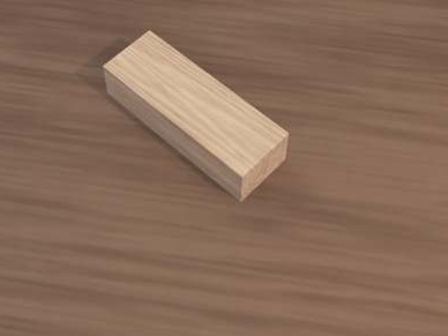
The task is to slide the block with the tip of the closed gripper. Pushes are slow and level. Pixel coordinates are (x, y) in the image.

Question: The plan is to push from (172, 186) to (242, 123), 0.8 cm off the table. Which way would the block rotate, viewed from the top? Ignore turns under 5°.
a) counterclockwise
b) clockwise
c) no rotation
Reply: a
